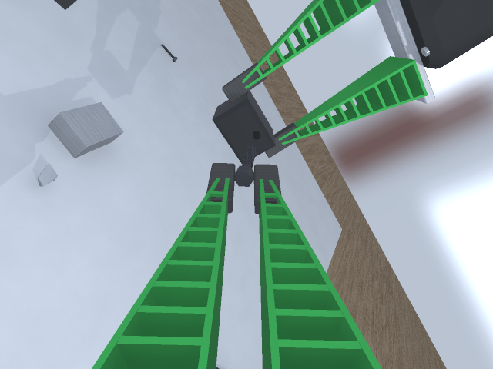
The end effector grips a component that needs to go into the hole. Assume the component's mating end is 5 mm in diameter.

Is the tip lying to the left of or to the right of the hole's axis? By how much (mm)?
left, 2.8 mm
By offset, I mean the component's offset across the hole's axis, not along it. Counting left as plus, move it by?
-2.8 mm
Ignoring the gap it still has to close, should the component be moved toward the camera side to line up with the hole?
No
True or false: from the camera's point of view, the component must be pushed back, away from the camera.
True
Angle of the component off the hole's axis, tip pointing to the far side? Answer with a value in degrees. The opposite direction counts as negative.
0
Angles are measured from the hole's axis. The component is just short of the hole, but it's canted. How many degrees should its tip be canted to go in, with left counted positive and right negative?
+6°
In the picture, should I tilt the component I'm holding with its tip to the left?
Yes
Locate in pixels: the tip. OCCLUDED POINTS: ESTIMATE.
[251, 150]
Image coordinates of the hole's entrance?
[256, 135]
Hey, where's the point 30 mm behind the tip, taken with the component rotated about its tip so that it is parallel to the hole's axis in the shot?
[251, 177]
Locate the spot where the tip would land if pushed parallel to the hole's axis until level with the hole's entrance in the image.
[251, 133]
